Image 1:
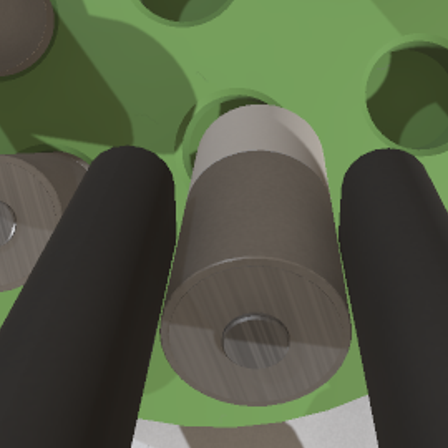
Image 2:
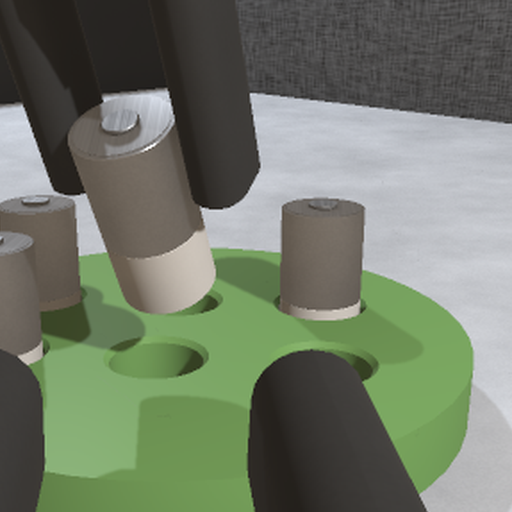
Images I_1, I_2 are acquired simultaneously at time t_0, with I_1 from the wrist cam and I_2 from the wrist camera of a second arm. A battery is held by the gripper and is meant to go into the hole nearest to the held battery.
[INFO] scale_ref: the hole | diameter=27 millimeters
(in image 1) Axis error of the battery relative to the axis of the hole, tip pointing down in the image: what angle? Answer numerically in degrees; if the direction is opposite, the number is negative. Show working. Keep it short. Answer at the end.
Tip at (260, 161)
50 mm back along its center line: (255, 337)
If it were straight, that would be at (259, 172)
The difference has a component of 171.8 px down in the image
At about 7.68 px/mm, that's 171.8 / 7.68 = 22.4 mm
Its tail end leans asin(22.4 / 50) = 27° that way, so its tip points up in the image
Final answer: -27
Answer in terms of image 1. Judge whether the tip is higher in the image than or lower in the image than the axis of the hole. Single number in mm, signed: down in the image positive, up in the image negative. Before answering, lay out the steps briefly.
Tip at (260, 161), hole at (237, 150)
Gap along the axis ≈ 24.1 mm
Pushed straight in, it lands at (260, 158)
Its miss has a component of 8.8 px down in the image
Scale that way ≈ 4.16 px/mm
Offset = 8.8 / 4.16 = 2.1 mm
Final answer: +2.1
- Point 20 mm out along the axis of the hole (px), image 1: (233, 151)
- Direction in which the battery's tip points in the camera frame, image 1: [-0.01, -0.40, 0.92]
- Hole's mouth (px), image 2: (156, 356)
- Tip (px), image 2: (168, 280)
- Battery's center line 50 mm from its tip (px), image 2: (121, 124)
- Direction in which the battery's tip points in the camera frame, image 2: [0.22, 0.70, 0.68]
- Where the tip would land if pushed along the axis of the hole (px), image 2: (170, 362)
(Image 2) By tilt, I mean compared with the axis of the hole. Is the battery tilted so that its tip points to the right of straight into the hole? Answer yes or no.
yes
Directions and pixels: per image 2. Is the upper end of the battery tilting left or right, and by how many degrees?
Left, 12 degrees
